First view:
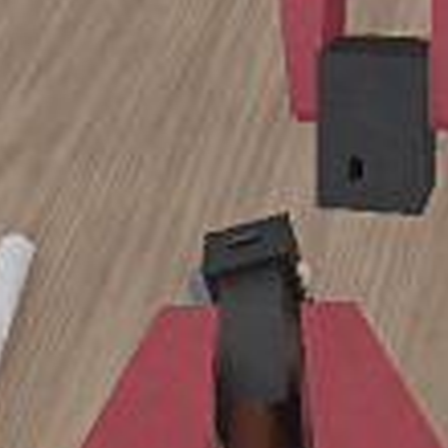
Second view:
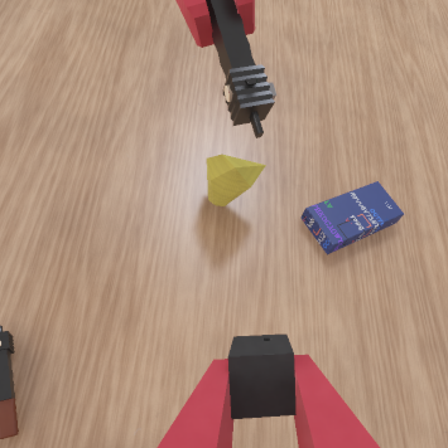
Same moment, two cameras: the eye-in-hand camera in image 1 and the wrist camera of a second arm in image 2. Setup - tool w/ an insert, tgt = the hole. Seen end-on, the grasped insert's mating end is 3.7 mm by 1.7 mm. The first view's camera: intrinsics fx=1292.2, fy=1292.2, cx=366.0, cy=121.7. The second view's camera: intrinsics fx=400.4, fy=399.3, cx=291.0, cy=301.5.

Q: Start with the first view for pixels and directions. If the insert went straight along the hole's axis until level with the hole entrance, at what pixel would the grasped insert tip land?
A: (355, 123)

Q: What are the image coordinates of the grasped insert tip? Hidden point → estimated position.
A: (258, 248)

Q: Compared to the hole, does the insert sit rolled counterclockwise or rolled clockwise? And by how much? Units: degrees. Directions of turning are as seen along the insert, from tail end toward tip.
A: Can't tell exactly from this view: probably between 8.0 degrees clockwise and 32.0 degrees counterclockwise. A closer look or another angle would help.

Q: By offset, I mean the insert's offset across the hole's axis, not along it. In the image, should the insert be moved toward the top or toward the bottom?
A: Bottom

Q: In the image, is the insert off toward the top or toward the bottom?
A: Top

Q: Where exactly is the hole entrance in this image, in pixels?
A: (355, 170)

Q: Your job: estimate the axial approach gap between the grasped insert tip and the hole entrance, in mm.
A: 54.2 mm

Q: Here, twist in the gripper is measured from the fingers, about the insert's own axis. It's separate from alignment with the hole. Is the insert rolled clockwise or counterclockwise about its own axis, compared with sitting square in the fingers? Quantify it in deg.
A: Hard to tell from this view: probably between 9.0 degrees counterclockwise and 50.0 degrees counterclockwise. A closer look or another angle would help.

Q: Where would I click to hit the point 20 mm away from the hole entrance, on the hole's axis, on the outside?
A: (326, 211)

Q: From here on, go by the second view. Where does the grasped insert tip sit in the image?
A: (259, 135)

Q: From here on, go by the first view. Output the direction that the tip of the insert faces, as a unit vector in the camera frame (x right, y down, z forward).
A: [-0.08, -0.29, 0.95]

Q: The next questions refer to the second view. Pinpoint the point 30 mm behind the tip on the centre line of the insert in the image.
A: (222, 14)

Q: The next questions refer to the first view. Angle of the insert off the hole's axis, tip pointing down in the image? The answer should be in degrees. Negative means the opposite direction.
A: -2.6

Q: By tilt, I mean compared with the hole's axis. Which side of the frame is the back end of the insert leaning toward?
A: Right

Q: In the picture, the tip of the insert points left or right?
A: left

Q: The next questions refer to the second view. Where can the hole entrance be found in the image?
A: (267, 339)

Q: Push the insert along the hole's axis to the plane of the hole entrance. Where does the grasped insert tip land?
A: (268, 344)

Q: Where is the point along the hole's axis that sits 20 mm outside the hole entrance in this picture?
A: (264, 269)

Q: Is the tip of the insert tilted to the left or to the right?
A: The tip is tilted to the right.
